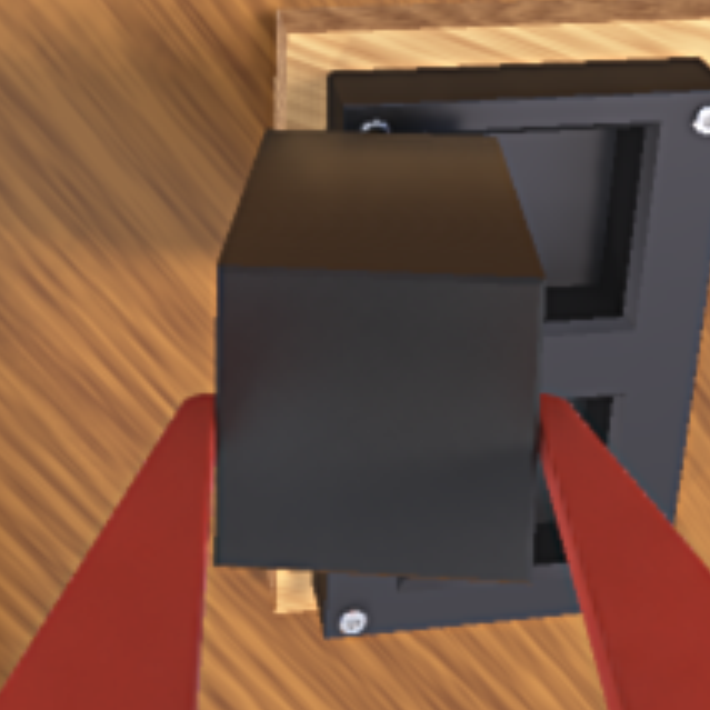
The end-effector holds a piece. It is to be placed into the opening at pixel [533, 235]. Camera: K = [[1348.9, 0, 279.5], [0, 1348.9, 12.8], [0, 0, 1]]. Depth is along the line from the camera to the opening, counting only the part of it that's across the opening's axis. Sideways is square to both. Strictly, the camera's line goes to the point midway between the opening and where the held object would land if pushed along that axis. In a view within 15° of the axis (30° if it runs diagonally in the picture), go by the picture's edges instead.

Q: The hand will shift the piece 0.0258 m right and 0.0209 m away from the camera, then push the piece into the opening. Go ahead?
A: No. Swing the piece's back end 6° right and 16° away from the camera, pivoting on its leading end. Then make that move, and guide it straight in.
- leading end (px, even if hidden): [377, 242]
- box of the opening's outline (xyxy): [421, 131, 649, 336]
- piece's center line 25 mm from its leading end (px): [377, 291]
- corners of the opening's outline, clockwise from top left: [433, 141], [649, 131], [626, 322], [421, 336]
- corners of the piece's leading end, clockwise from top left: [270, 132], [491, 139], [483, 350], [267, 341]
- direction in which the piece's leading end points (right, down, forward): [0.08, -0.15, 0.99]
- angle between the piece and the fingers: 13°
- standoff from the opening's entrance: 0.0097 m
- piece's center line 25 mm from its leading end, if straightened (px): [410, 319]
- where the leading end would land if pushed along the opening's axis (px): [366, 216]
